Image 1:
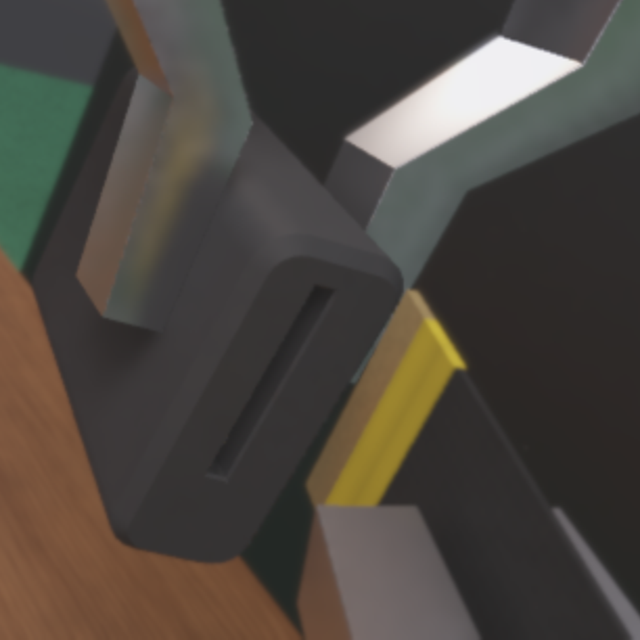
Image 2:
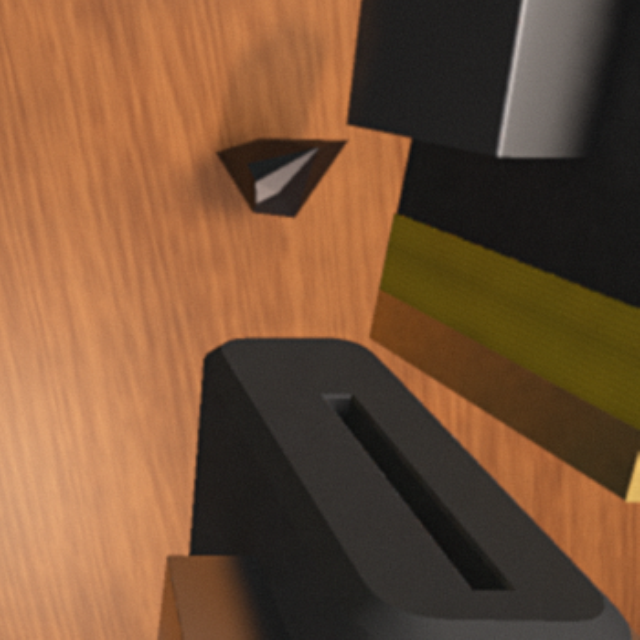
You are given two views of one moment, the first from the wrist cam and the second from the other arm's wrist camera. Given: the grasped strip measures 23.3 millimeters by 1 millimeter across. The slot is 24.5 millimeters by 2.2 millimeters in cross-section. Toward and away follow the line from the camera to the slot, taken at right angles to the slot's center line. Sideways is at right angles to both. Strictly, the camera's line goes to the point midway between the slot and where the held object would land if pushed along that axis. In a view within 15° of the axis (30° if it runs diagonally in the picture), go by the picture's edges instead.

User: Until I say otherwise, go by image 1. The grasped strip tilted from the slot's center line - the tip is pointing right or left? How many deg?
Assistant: Right, 8°
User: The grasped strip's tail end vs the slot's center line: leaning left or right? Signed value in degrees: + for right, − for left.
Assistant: -8
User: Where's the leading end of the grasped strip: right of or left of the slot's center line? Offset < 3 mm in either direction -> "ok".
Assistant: Right
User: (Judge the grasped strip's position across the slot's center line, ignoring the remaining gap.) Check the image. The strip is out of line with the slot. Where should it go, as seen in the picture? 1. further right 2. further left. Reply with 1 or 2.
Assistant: 2
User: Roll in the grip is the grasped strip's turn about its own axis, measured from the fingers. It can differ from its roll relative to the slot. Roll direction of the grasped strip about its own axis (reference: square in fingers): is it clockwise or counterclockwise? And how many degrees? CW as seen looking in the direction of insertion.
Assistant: Clockwise, 14°
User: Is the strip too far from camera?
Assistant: No
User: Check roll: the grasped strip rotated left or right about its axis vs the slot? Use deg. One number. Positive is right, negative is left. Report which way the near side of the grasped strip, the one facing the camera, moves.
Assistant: -8
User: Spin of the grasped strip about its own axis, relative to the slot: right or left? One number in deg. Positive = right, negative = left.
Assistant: -8
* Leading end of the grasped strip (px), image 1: (358, 393)
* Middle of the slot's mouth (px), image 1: (269, 387)
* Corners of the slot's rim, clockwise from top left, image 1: (316, 287), (335, 292), (226, 479), (207, 474)
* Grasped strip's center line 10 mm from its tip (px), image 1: (397, 475)
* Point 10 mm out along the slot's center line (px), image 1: (309, 453)
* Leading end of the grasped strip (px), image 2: (480, 404)
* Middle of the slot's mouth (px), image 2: (402, 475)
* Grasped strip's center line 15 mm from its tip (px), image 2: (532, 180)
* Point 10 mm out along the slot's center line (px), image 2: (419, 359)
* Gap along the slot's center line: 11.0 mm
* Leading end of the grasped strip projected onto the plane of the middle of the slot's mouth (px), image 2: (455, 545)
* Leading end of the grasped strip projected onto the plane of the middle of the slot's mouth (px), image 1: (308, 323)
